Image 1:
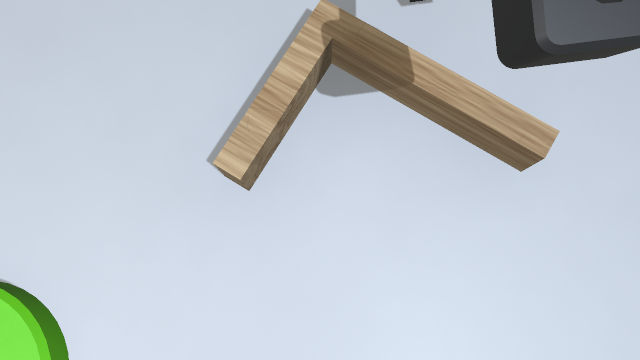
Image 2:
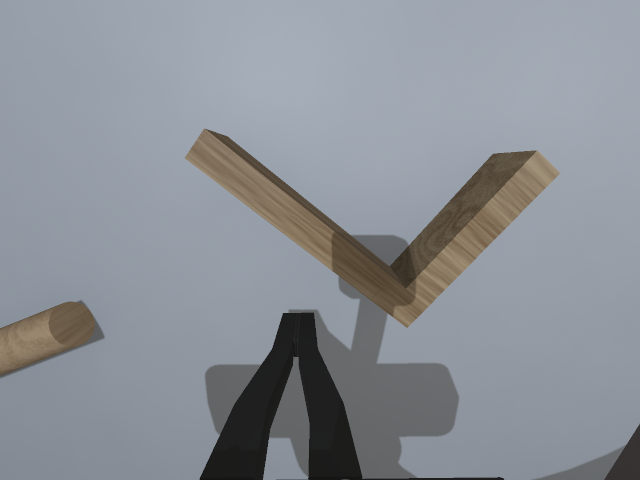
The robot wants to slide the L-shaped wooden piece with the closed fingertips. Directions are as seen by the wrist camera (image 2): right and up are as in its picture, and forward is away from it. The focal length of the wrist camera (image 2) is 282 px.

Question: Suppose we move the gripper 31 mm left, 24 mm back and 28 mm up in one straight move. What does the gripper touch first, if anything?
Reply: Nothing

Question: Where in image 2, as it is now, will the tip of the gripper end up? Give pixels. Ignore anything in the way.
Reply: (227, 274)

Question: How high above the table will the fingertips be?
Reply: 27 mm

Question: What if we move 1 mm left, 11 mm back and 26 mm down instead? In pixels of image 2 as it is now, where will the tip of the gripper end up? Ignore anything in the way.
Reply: (295, 378)
